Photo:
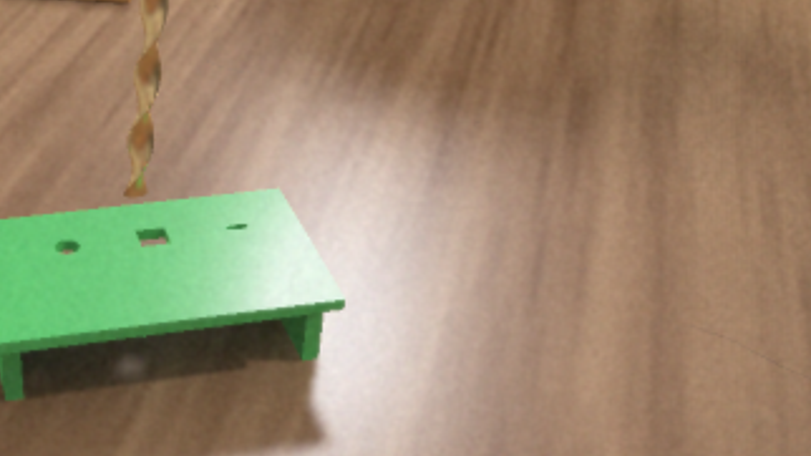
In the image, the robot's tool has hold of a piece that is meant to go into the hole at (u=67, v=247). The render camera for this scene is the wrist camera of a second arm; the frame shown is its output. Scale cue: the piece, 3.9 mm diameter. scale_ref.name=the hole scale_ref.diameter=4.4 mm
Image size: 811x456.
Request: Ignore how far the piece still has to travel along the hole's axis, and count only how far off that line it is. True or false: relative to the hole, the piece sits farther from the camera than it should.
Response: False

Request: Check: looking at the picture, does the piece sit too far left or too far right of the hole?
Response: Too far right

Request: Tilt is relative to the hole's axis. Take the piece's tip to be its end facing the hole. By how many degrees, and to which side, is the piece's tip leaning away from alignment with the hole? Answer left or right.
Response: 5 degrees, left

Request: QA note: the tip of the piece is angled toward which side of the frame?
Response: Left

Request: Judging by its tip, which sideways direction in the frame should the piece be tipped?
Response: Right
